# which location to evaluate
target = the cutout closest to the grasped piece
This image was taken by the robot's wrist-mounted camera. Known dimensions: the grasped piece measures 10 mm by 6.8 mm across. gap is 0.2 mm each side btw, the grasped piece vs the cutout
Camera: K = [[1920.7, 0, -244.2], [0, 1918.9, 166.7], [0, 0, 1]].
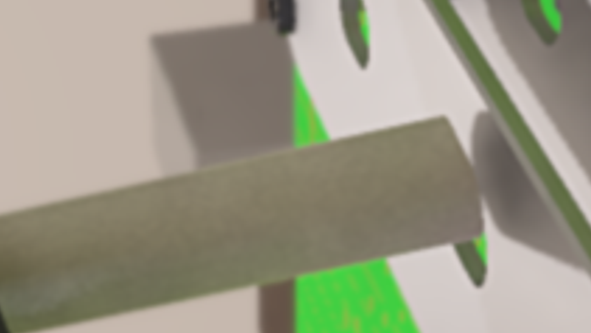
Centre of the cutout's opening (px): [464, 227]
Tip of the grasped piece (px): [461, 175]
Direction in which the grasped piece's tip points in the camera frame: [0.96, -0.22, -0.14]
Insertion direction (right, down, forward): [0.99, -0.12, -0.07]
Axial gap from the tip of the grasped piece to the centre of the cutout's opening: 2 mm
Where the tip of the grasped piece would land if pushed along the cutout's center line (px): [485, 172]

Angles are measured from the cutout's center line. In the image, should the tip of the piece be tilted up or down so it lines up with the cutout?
down

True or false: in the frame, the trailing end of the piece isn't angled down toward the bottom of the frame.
False

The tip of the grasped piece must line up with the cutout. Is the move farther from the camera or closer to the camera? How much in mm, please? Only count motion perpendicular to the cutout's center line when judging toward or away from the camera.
Farther, 7 mm

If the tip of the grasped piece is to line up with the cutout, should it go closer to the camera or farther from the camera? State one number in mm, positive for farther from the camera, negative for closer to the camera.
7

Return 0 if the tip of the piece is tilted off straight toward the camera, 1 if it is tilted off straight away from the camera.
0

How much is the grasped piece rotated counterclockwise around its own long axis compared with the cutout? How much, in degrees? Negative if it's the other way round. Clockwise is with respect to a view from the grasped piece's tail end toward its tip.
-8
